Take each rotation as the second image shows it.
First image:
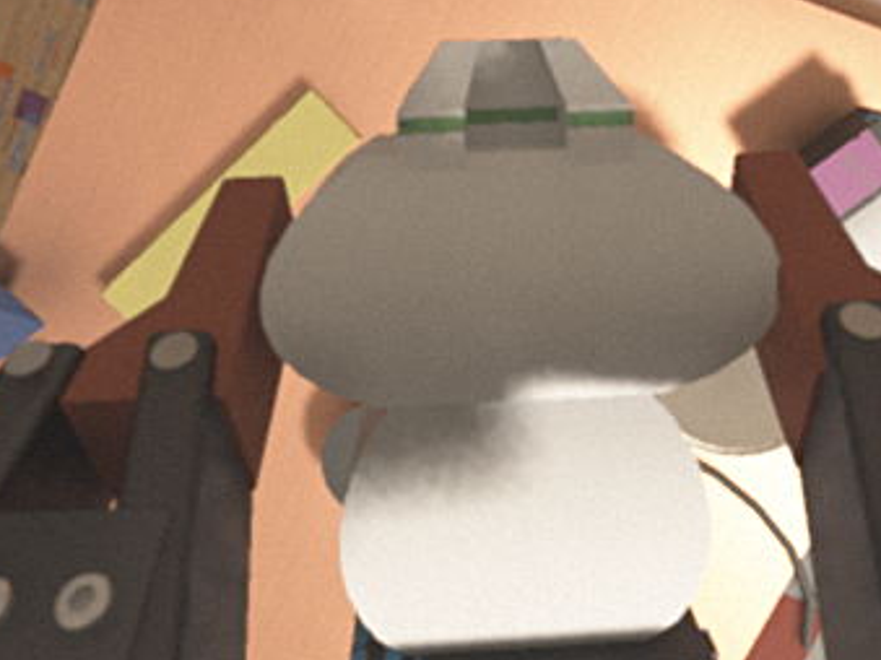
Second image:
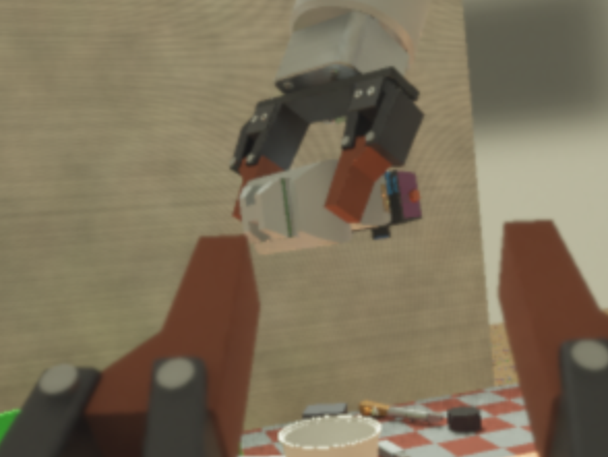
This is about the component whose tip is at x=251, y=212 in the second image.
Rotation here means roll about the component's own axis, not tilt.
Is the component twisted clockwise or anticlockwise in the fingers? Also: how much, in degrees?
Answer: Anticlockwise, 4°
